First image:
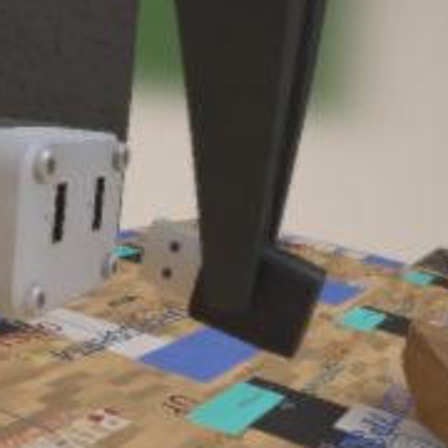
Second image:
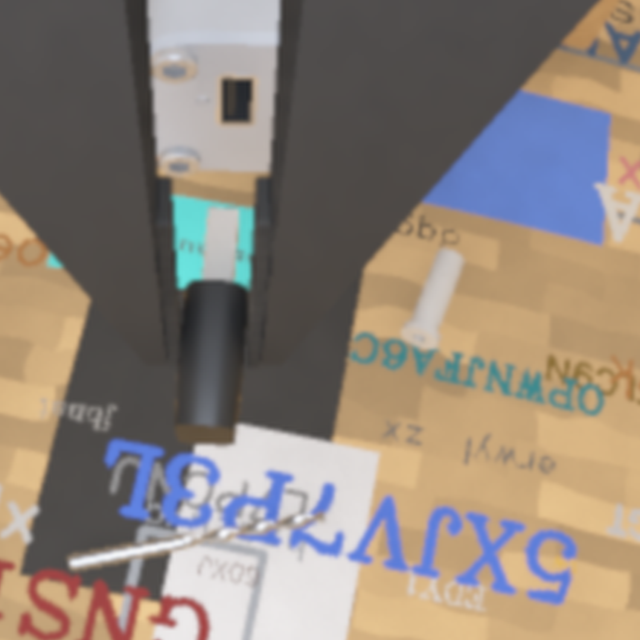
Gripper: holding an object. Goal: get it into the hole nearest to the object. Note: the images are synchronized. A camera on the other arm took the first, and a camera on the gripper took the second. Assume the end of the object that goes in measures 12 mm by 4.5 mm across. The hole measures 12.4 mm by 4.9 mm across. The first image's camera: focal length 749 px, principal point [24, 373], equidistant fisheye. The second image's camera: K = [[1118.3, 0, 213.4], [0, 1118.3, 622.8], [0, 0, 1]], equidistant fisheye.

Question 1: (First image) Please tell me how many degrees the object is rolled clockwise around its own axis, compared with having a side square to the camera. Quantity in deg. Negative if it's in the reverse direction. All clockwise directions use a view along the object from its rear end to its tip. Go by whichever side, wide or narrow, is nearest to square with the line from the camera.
-16
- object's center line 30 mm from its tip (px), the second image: [207, 415]

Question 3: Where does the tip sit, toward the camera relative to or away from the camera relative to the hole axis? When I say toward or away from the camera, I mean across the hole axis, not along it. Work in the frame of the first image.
toward

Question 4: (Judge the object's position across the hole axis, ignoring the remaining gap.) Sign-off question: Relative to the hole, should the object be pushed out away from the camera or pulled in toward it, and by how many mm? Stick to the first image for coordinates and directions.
Out away from the camera, 1 mm
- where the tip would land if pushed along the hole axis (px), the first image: [54, 230]
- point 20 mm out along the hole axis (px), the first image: [152, 228]
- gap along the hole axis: 20 mm
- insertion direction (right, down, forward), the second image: [0.02, -0.98, 0.17]
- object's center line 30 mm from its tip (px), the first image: [294, 308]

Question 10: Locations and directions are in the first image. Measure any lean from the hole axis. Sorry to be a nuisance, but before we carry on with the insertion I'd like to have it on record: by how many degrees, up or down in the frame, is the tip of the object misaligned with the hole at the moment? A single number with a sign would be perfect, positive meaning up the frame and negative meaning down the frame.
+10°

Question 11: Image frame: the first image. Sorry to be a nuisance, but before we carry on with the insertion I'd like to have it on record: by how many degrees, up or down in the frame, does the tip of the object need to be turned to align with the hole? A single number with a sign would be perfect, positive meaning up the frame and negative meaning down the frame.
-10°
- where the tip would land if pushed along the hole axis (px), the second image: [225, 113]
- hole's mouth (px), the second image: [236, 101]
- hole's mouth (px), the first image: [59, 212]
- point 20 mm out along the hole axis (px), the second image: [235, 208]
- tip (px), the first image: [148, 247]
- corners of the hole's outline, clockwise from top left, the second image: [221, 77], [253, 77], [251, 124], [220, 123]
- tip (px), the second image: [223, 221]

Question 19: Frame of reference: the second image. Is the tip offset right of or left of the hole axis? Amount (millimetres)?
left, 2 mm

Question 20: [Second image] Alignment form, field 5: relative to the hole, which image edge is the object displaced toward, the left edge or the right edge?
Left edge
